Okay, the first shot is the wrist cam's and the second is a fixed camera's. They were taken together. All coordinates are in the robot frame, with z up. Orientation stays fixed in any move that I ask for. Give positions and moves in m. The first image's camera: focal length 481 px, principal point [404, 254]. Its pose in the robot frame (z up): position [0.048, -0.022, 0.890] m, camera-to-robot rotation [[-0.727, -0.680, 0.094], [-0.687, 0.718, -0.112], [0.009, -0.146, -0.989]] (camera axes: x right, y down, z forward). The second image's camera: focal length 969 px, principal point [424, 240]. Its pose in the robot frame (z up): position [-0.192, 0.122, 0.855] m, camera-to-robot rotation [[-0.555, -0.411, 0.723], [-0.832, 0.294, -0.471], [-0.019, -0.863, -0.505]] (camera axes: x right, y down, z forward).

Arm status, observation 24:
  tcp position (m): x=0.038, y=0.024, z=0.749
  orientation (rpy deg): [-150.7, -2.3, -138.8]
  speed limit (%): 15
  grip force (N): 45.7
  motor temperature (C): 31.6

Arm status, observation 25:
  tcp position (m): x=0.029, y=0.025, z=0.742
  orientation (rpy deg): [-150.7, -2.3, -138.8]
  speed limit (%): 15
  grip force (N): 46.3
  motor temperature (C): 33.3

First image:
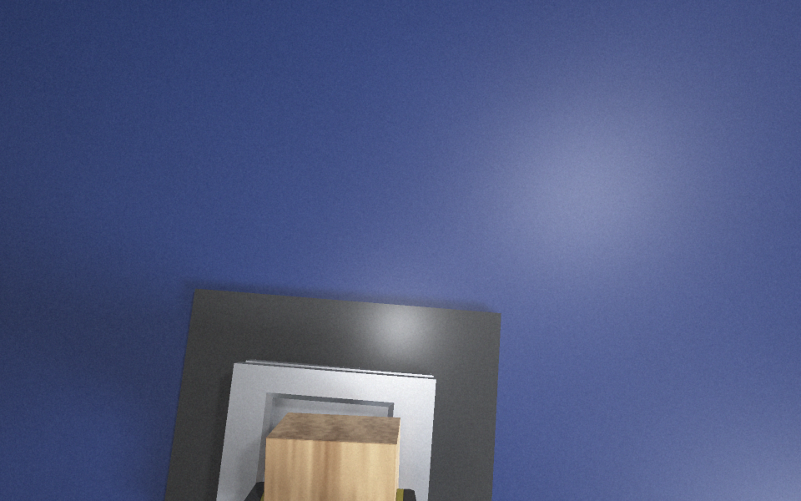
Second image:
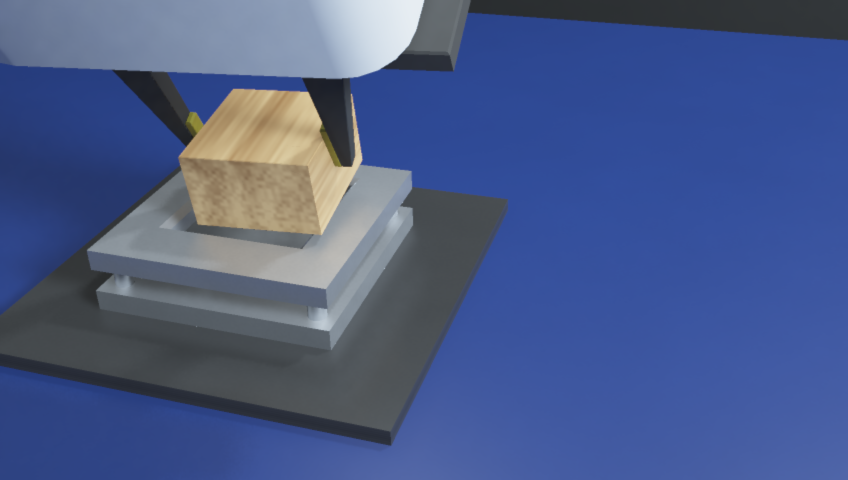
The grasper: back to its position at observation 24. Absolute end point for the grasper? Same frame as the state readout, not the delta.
x=0.038, y=0.024, z=0.749
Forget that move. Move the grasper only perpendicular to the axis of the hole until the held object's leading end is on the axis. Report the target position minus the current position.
x=0.005, y=0.004, z=0.000
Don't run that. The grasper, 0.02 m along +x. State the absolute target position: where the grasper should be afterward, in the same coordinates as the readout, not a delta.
x=0.049, y=0.025, z=0.742
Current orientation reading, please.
[-150.7, -2.3, -138.8]
